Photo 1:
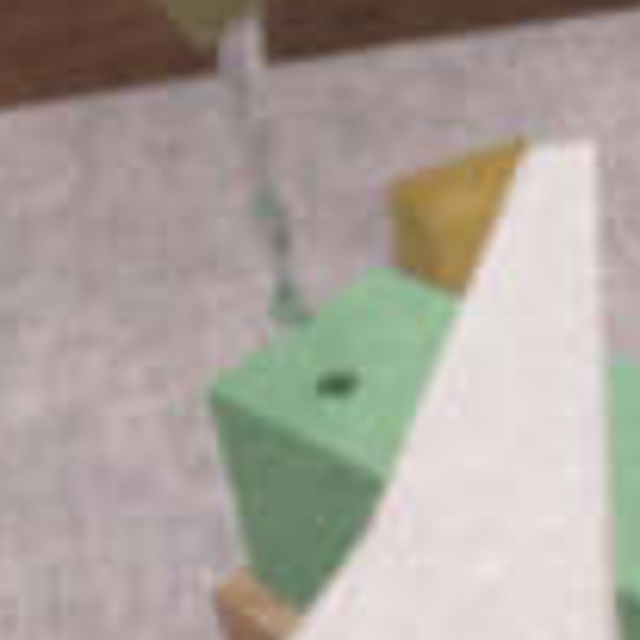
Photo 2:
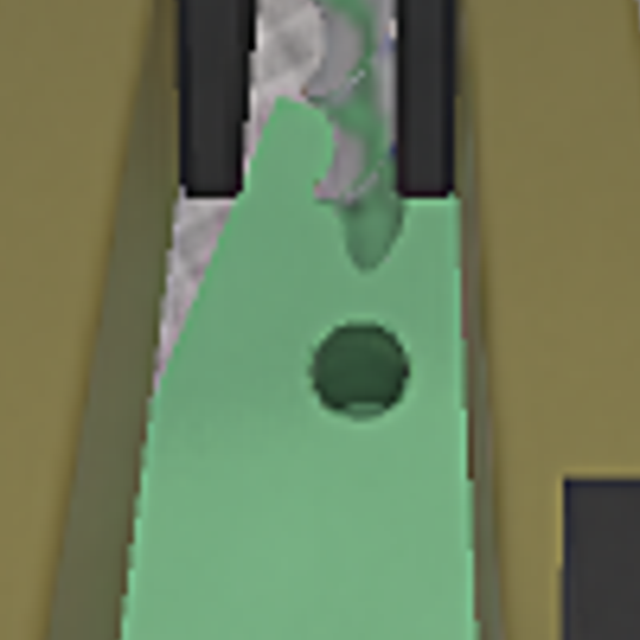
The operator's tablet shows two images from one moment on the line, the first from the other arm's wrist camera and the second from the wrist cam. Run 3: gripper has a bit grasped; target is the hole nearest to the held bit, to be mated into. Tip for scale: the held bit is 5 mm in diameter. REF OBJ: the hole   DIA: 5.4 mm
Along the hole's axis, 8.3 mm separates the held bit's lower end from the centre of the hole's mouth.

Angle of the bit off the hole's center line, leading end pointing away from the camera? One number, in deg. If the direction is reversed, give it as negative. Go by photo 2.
-0.7

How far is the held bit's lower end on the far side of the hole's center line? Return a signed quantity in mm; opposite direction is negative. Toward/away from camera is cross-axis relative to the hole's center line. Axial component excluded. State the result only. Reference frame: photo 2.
4.8

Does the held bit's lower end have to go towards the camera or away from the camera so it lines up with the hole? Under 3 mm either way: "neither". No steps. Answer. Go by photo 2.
Towards
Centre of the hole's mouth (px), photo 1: [335, 383]
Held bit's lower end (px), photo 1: [291, 321]
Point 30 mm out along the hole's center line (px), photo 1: [299, 172]
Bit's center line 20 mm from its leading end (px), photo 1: [263, 180]
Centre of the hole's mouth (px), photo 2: [359, 367]
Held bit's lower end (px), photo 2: [362, 230]
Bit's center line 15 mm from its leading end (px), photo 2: [354, 116]
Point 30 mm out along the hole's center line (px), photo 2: [345, 159]
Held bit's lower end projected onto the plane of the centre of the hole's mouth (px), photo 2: [366, 283]
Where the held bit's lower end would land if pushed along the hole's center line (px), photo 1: [301, 376]

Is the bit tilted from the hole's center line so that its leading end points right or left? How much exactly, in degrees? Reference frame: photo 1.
0.8° right
